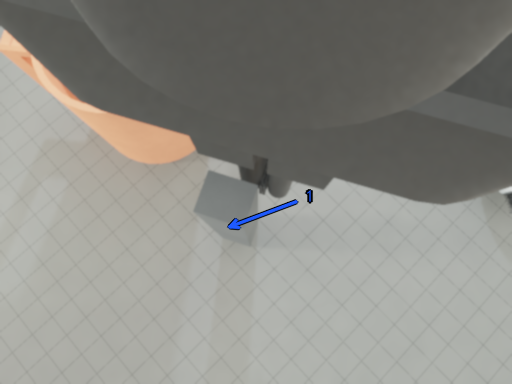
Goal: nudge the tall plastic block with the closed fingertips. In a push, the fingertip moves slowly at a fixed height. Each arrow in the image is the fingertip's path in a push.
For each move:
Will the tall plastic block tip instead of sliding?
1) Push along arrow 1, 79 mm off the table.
Yes
